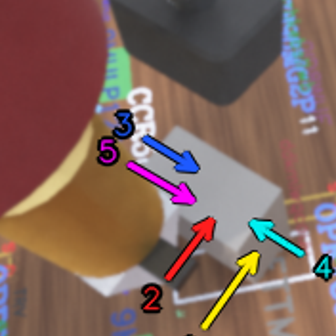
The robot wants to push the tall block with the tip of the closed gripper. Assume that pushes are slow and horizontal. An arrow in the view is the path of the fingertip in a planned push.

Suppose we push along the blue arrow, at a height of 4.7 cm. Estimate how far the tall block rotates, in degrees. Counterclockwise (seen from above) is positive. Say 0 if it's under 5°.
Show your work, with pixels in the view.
The push goes from (145, 138) to (195, 168).
In the view, it goes mostly right.
The center of mass is at (219, 211). Projected to the push's height, it's at (213, 200).
The push's line passes above the center of mass.
Pushing right, above the center of mass, turns it clockwise.
Answer: -9
